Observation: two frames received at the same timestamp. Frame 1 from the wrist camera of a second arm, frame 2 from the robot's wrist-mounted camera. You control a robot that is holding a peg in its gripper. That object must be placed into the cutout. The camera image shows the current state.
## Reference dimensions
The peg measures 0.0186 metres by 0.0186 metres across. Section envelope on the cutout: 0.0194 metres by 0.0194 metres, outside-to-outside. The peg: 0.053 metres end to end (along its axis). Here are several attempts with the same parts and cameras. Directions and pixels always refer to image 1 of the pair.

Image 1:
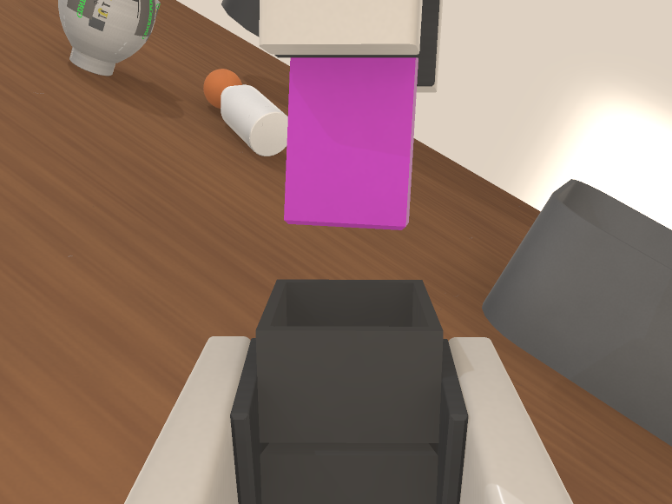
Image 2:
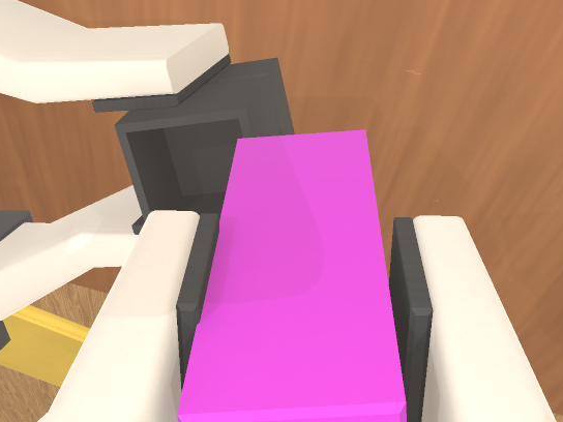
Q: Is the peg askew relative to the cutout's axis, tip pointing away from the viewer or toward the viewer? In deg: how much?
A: Toward, 8°
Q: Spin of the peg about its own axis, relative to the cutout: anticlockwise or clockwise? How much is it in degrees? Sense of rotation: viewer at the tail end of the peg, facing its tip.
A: Clockwise, 7°
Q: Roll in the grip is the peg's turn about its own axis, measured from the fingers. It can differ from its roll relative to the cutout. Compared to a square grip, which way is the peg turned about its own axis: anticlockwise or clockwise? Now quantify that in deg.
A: Anticlockwise, 6°
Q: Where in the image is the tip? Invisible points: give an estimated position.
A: (351, 224)
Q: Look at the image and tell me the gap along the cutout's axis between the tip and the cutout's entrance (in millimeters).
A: 7 mm

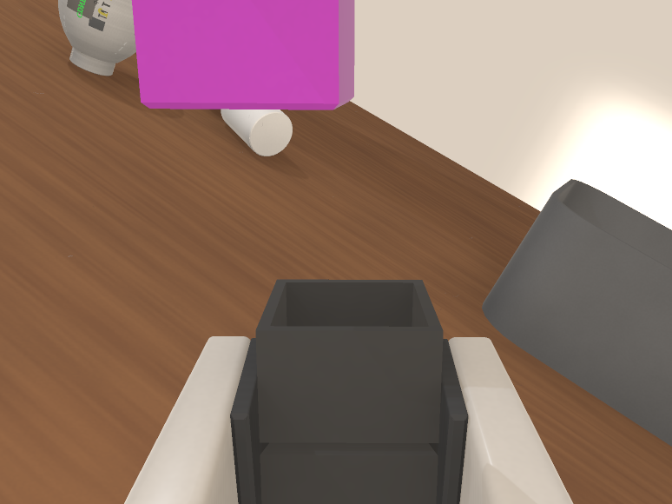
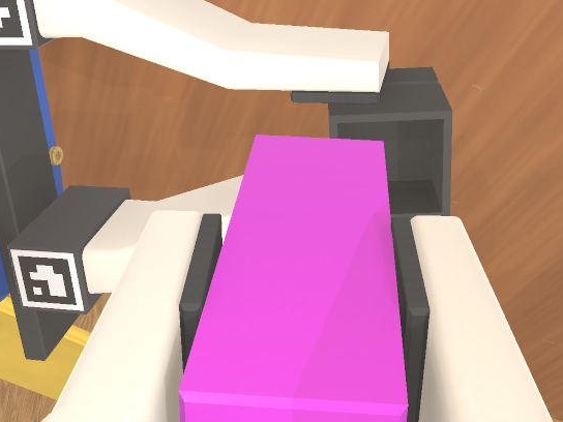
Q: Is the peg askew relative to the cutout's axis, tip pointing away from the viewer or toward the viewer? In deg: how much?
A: Away, 3°
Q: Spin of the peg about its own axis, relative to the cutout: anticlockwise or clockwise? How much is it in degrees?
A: Clockwise, 5°
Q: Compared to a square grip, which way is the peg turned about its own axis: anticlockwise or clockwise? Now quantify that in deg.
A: Clockwise, 1°
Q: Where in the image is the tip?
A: (260, 104)
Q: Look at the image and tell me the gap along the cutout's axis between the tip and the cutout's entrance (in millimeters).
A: 26 mm

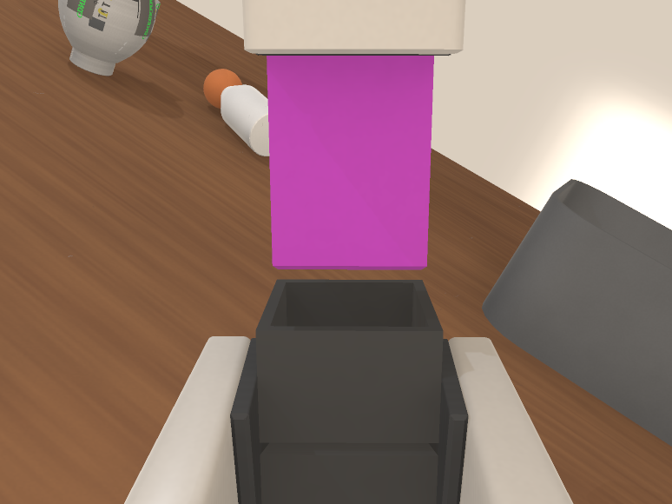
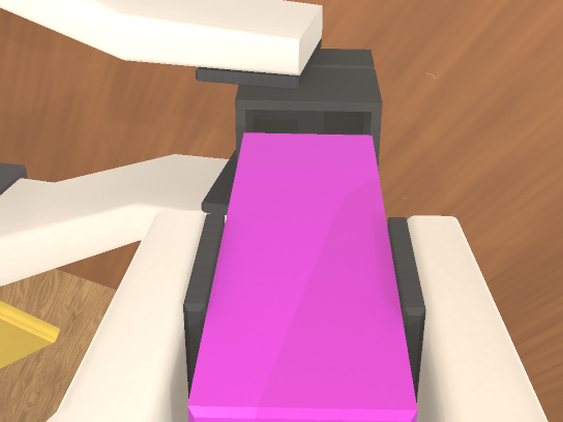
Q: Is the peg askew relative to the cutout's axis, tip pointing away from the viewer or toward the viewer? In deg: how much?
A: 0°
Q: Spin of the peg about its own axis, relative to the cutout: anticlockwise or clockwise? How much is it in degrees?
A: 0°
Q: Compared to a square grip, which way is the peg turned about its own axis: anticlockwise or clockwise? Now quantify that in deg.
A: 0°
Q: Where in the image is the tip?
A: (349, 253)
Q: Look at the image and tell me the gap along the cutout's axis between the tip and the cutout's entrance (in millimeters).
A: 7 mm
